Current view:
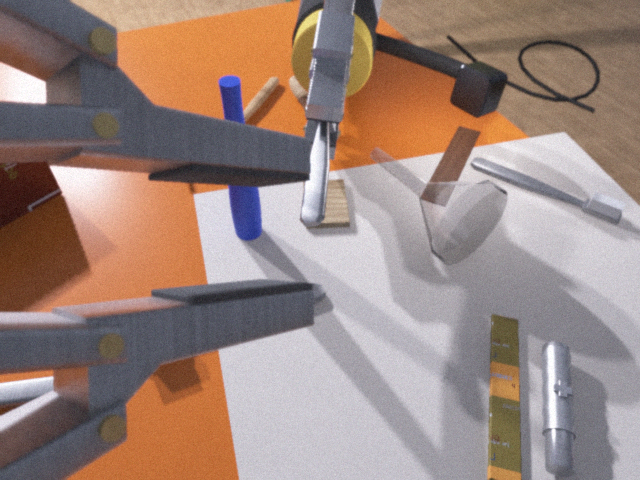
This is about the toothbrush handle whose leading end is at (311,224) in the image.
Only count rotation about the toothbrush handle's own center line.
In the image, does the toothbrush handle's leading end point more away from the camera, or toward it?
toward
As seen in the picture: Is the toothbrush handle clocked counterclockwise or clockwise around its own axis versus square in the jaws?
counterclockwise
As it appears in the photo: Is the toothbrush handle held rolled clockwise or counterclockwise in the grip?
counterclockwise
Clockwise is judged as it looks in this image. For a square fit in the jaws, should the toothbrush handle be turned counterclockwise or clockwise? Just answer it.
clockwise
